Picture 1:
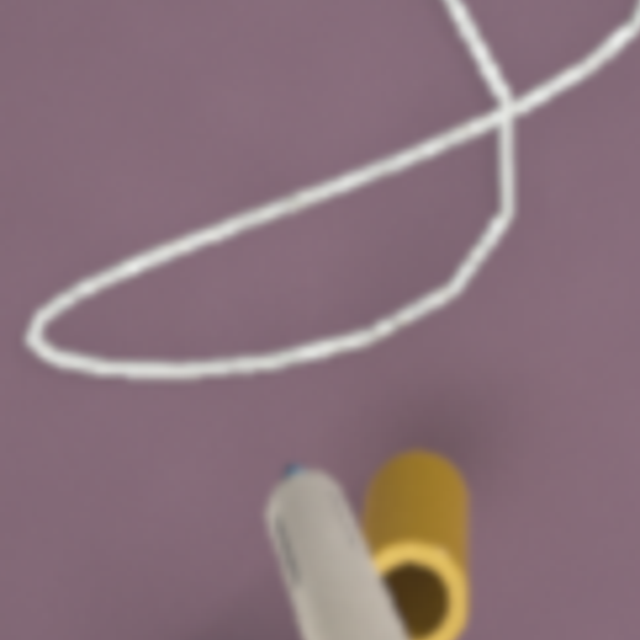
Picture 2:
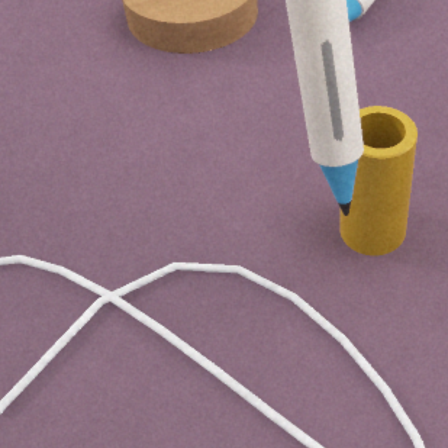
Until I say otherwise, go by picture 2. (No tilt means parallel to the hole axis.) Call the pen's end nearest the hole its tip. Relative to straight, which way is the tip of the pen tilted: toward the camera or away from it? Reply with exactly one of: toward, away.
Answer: toward
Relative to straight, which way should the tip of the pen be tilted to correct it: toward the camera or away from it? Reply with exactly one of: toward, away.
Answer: away
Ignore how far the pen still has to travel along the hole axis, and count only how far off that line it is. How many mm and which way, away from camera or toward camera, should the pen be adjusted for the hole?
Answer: 27 mm away from the camera.
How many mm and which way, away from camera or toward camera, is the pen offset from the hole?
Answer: 27 mm toward the camera.
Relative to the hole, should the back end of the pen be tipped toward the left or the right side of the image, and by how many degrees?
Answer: Toward the right side, 8 degrees
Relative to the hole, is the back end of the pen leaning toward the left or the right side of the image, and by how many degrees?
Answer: Toward the left side, 8 degrees
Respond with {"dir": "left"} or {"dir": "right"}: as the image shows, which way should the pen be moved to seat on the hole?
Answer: {"dir": "right"}
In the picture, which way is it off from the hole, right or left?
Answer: left
